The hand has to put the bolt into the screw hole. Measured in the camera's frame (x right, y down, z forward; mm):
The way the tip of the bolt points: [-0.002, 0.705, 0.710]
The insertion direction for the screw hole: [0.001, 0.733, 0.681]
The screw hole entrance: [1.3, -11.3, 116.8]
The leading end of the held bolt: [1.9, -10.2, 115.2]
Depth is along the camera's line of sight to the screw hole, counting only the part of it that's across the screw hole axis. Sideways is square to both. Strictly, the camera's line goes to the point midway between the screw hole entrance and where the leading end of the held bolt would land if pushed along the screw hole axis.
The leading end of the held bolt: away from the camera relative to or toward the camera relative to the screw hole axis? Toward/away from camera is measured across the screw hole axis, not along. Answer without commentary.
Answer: Toward
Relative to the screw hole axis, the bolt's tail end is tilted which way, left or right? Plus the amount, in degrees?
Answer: 0°
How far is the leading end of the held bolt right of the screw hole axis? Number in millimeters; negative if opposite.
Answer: +1
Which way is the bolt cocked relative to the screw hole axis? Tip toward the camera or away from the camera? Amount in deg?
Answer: 2° away
